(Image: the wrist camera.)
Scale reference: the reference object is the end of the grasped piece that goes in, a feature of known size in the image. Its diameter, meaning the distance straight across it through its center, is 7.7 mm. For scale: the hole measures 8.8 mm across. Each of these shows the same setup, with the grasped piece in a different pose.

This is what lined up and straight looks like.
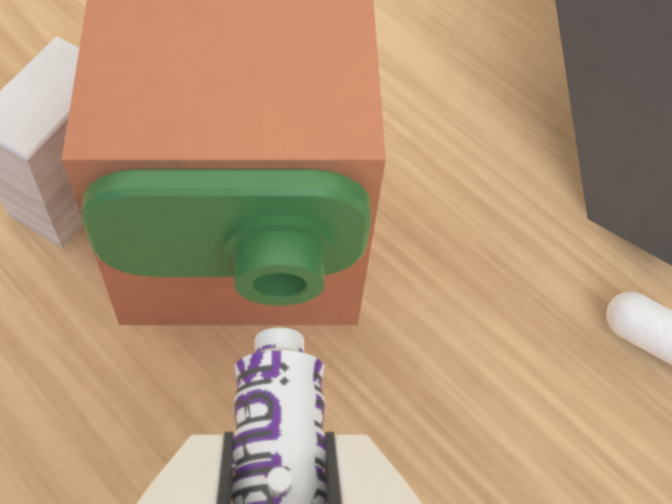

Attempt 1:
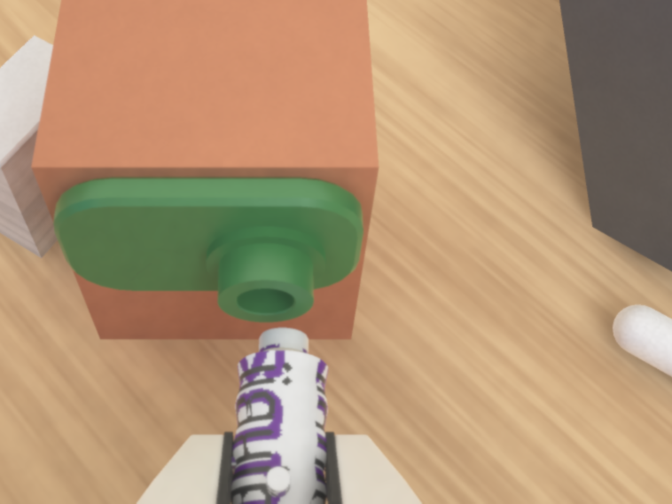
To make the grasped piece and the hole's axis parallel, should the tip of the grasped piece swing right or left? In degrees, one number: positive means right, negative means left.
-2
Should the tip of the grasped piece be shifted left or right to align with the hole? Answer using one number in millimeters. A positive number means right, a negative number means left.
-2.9
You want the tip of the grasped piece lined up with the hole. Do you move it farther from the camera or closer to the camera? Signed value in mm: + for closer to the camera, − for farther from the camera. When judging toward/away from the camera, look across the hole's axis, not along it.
7.2
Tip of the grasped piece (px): [284, 337]
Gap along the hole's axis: 2.6 mm

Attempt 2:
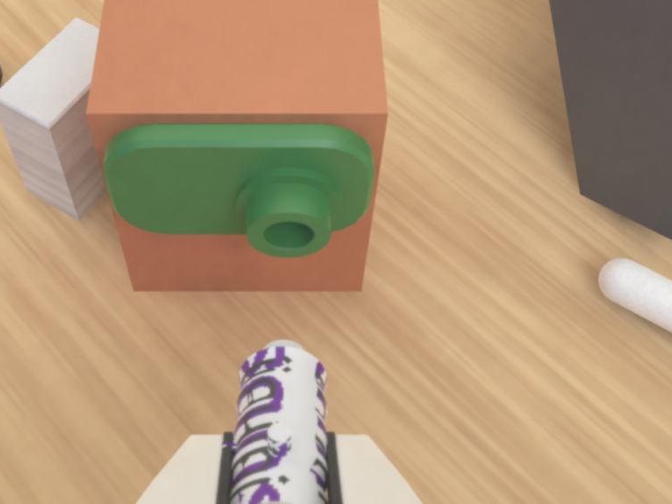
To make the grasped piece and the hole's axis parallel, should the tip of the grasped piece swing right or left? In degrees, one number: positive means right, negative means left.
-1
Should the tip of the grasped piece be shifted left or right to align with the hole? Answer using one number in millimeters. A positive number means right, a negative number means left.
0.9
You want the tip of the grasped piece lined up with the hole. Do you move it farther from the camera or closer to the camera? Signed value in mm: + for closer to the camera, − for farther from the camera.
3.9
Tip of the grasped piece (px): [283, 356]
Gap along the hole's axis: 20.7 mm

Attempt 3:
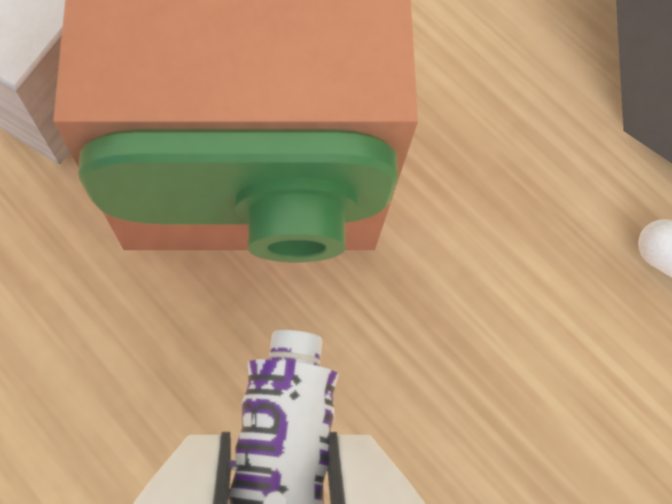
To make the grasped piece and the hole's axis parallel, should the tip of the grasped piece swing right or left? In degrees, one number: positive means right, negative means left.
-8
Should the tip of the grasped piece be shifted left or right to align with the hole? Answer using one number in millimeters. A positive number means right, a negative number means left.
0.0
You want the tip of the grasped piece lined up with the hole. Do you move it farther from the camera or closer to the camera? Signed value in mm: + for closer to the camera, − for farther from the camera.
7.2
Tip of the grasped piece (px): [297, 335]
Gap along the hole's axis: 11.5 mm

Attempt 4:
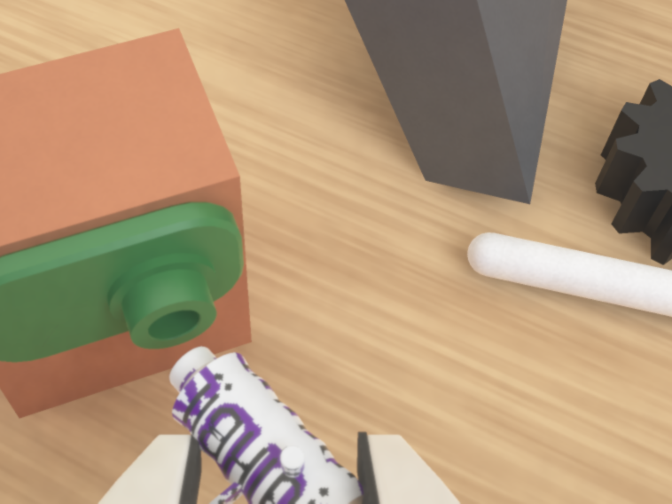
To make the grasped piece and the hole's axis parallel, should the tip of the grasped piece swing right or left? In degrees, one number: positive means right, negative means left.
21
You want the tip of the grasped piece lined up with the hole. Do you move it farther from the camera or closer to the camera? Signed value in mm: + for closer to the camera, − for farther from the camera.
-3.9
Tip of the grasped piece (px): [188, 364]
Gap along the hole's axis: 9.2 mm

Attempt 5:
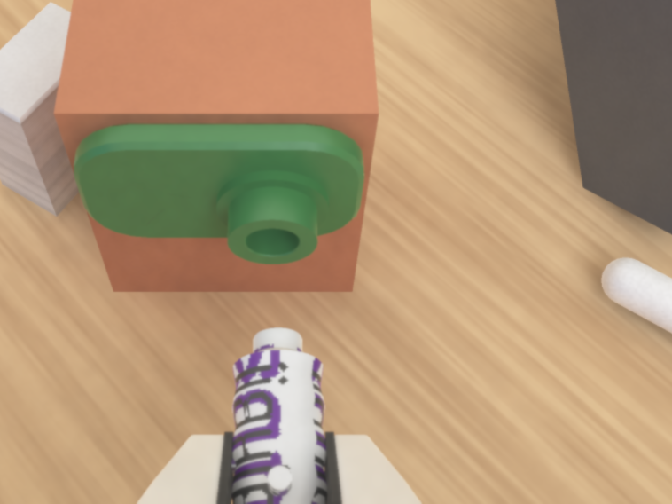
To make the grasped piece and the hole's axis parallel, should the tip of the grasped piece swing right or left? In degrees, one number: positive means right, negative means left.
1
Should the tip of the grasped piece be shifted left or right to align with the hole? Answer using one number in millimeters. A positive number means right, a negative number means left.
-0.9
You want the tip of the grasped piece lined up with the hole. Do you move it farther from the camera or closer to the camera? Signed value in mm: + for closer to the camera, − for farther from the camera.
4.4
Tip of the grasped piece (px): [277, 337]
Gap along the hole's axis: 14.6 mm

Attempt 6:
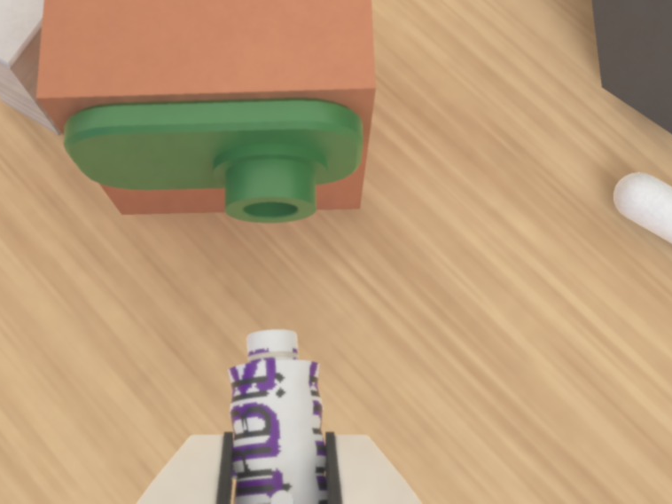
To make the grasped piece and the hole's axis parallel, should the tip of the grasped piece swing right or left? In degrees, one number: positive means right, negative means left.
3
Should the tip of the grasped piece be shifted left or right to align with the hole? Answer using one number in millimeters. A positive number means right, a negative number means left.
0.0
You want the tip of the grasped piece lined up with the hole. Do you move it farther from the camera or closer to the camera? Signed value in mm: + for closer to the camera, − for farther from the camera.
0.0
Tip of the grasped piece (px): [271, 334]
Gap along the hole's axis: 19.8 mm

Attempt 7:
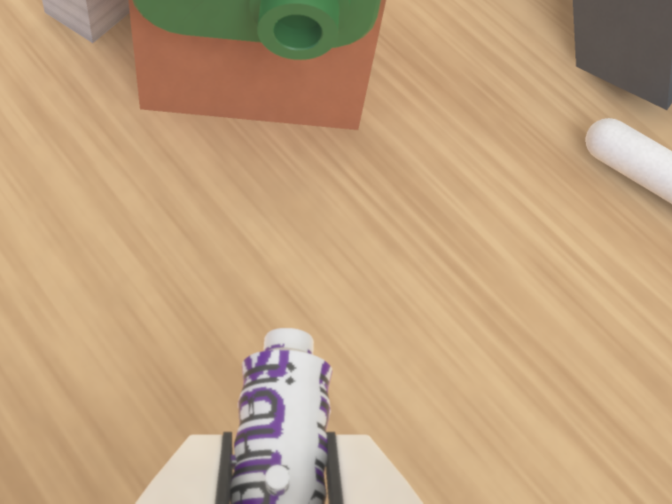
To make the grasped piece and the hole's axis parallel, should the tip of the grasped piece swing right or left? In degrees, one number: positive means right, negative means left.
0
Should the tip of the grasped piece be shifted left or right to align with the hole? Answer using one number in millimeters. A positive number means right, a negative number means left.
-2.7
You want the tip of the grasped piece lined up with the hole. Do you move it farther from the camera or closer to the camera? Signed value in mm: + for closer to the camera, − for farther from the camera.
10.8
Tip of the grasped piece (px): [289, 338]
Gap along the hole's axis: 55.1 mm
